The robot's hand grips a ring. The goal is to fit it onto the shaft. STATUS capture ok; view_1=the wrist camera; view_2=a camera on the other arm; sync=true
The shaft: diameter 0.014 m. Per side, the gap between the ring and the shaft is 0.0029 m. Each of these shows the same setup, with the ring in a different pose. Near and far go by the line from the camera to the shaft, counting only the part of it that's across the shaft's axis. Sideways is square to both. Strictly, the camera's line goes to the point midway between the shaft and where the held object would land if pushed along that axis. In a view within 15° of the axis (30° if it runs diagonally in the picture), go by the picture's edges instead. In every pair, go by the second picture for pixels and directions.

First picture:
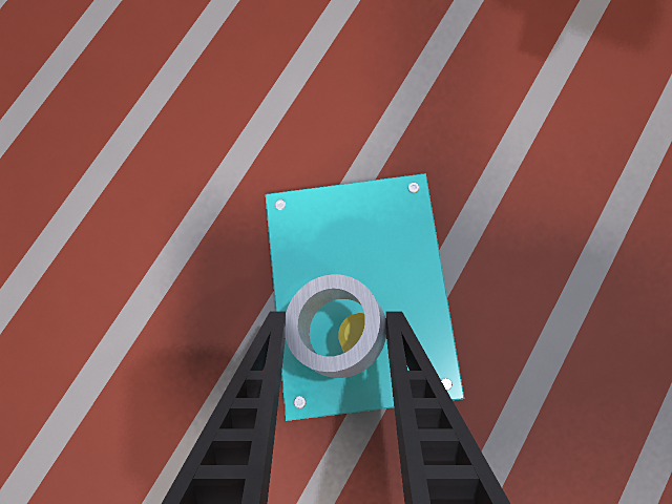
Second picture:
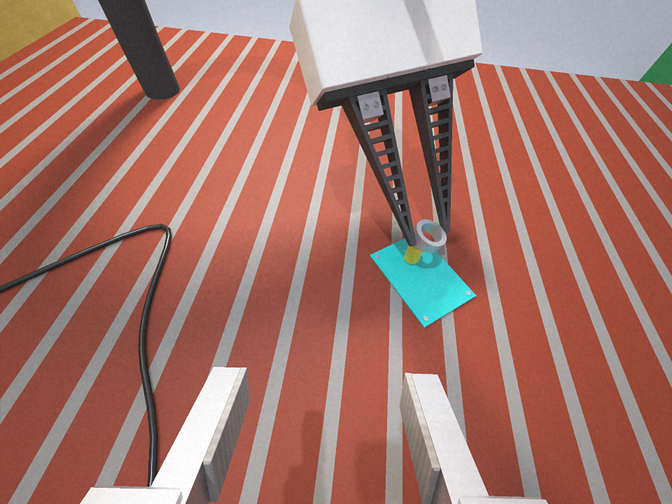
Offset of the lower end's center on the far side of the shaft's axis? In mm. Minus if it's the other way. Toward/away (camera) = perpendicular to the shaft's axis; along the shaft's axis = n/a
4.5
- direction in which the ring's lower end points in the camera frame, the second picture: [-0.28, 0.53, 0.80]

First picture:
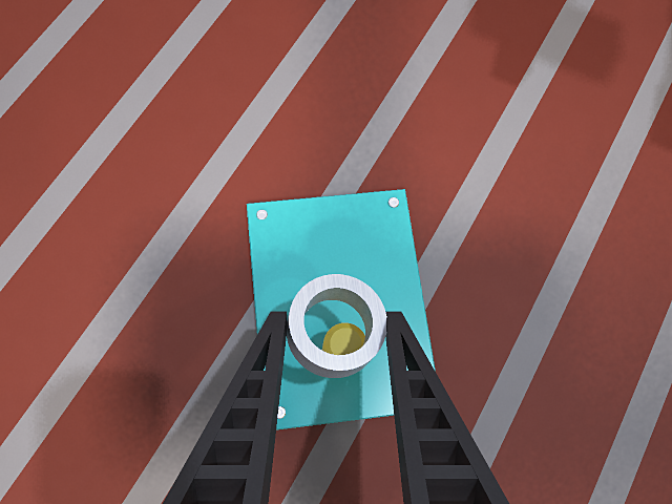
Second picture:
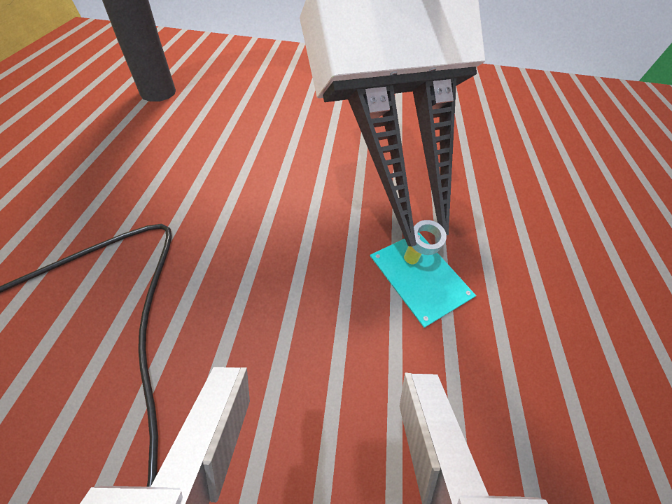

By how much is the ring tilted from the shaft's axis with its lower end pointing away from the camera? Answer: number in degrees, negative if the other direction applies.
8
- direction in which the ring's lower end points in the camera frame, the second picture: [-0.01, 0.45, 0.89]

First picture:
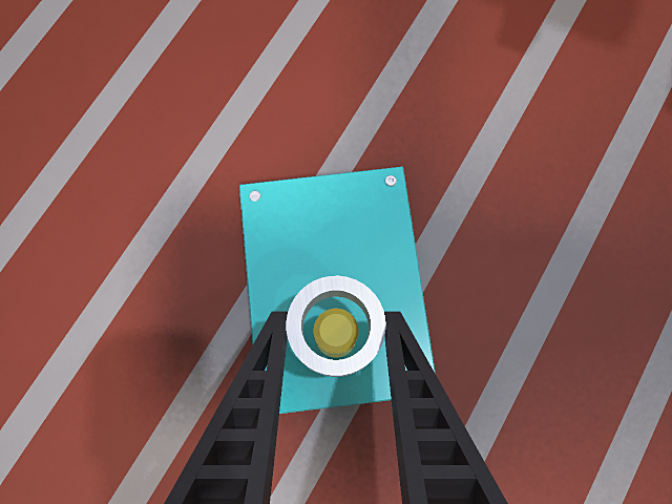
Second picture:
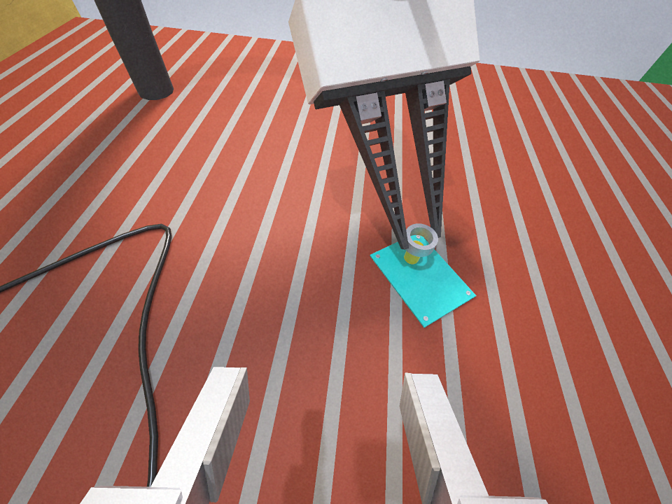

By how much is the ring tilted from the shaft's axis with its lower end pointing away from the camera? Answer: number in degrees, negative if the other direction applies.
0

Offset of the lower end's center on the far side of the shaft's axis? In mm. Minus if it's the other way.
0.0
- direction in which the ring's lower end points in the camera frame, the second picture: [-0.05, 0.56, 0.83]
